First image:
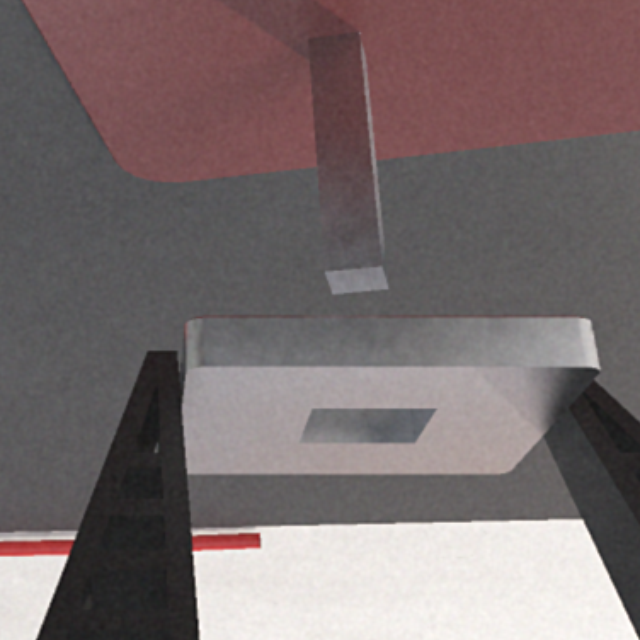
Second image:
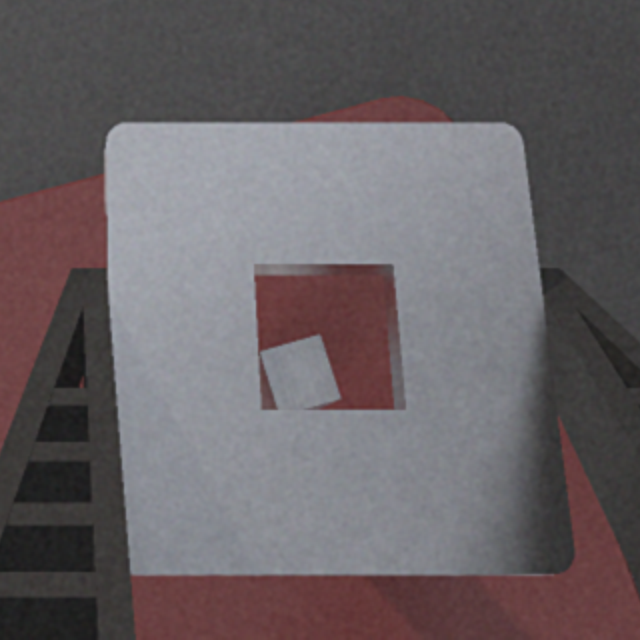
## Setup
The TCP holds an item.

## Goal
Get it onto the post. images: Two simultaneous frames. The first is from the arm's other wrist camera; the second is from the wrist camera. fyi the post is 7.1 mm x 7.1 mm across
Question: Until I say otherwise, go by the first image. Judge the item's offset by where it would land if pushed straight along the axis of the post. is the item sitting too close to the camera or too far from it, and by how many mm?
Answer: too far from the camera, 1.8 mm

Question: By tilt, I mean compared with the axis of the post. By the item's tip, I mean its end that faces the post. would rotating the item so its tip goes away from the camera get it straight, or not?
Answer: yes

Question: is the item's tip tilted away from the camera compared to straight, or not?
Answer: no
